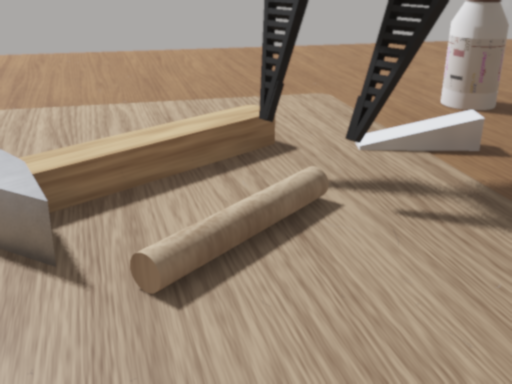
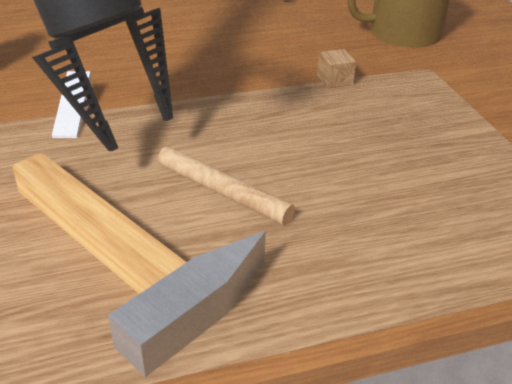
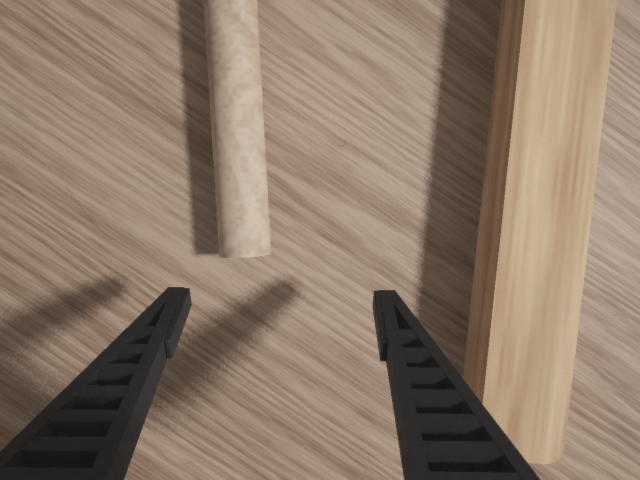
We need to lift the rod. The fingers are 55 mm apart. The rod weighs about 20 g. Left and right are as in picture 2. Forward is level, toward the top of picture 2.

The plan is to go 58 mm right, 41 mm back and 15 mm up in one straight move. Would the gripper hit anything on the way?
No
